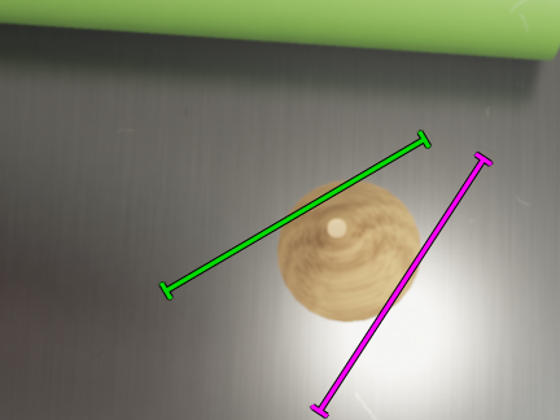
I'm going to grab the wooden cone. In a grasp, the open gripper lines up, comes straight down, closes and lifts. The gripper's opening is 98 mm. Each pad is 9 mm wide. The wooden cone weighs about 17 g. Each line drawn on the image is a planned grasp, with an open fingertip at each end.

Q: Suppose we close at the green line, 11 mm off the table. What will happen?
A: It slips out as the fingers close.
